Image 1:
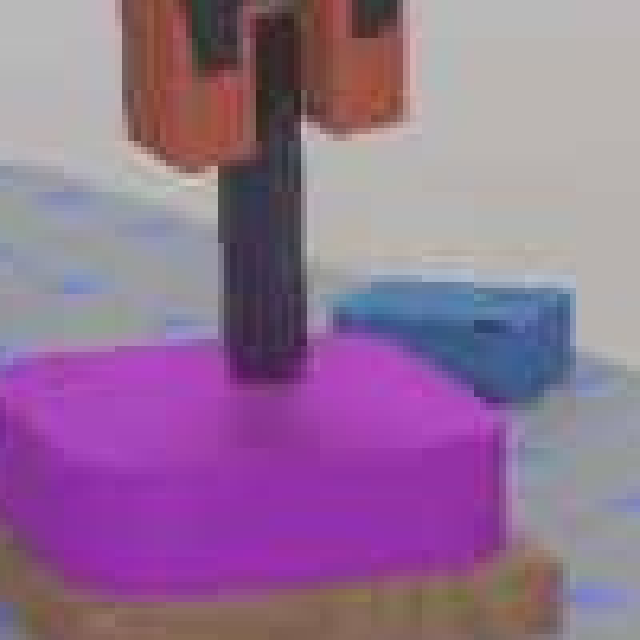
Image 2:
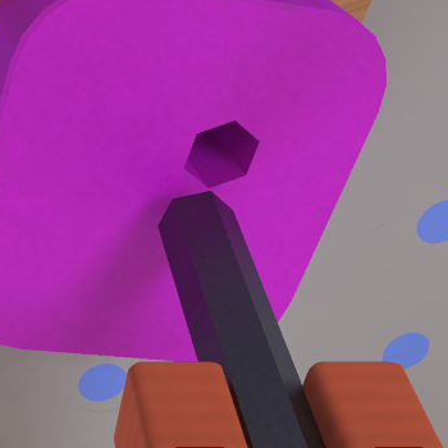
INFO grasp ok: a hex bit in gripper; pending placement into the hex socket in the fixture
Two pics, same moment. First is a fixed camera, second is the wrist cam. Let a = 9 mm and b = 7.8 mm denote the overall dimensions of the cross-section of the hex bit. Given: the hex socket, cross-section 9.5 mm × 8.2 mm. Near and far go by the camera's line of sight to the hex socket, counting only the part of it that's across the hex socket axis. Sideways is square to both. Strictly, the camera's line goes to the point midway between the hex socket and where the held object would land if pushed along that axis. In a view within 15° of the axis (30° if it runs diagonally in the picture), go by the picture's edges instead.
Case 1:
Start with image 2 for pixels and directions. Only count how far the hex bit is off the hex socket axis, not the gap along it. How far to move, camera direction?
3 mm toward the camera.

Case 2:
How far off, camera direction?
3 mm too far from the camera.
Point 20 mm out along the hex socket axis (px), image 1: (266, 188)
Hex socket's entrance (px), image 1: (267, 377)
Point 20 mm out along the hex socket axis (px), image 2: (296, 250)
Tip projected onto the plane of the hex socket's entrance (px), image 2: (184, 201)

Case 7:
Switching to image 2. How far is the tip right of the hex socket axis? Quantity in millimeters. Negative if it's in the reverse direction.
-7
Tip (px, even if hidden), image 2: (194, 215)
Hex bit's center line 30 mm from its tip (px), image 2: (265, 422)

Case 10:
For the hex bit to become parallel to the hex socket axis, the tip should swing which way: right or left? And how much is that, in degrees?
Left, 10 deg

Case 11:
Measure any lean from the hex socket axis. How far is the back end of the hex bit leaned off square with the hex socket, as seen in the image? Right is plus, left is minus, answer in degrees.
-10°
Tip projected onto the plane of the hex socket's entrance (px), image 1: (265, 394)
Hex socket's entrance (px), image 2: (221, 154)
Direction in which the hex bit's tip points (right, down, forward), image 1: [0.01, 0.97, 0.25]
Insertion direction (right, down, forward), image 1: [0.00, 1.00, 0.07]

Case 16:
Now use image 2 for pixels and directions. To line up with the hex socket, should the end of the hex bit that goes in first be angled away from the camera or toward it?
away
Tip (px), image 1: (265, 364)

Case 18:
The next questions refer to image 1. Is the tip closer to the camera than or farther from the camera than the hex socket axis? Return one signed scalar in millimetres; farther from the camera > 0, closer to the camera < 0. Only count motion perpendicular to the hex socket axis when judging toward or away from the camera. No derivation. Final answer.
-7

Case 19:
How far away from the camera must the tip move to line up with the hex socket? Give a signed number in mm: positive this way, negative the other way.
+7
